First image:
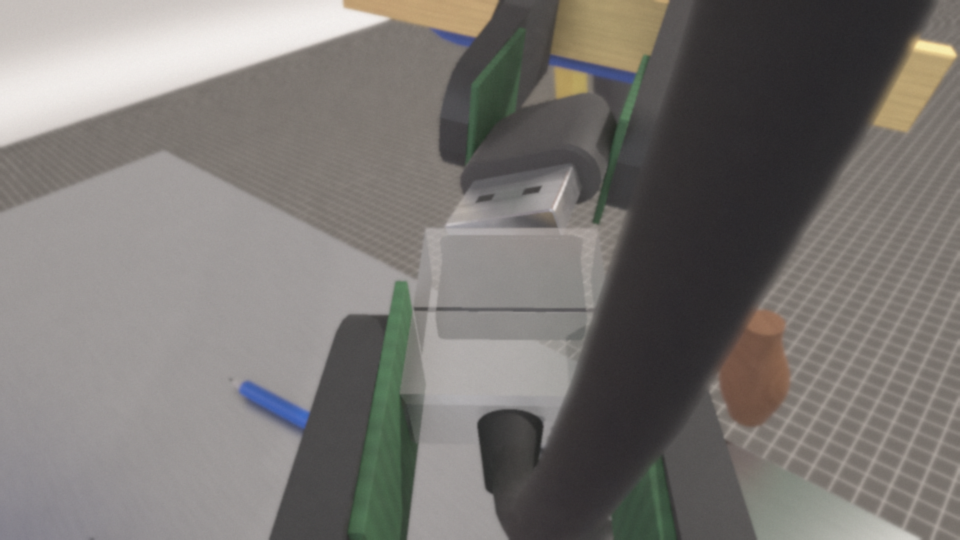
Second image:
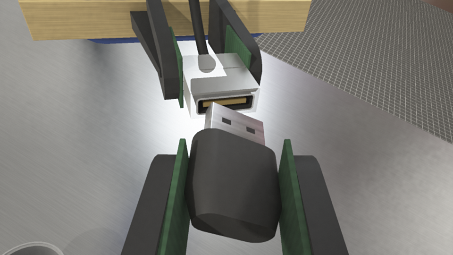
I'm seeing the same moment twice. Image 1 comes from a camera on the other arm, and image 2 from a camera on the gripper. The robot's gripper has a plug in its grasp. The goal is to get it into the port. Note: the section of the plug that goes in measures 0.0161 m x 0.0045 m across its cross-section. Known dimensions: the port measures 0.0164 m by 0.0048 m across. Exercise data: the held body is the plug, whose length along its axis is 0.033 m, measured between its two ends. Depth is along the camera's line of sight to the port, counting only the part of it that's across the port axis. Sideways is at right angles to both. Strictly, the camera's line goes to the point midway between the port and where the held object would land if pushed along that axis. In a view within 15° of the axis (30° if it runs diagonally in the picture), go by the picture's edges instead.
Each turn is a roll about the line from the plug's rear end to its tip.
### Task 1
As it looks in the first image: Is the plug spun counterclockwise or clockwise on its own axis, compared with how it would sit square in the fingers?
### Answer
Counterclockwise

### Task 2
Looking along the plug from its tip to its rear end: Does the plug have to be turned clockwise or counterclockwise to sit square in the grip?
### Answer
Clockwise

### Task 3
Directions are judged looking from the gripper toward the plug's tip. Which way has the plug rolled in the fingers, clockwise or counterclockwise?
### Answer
Clockwise
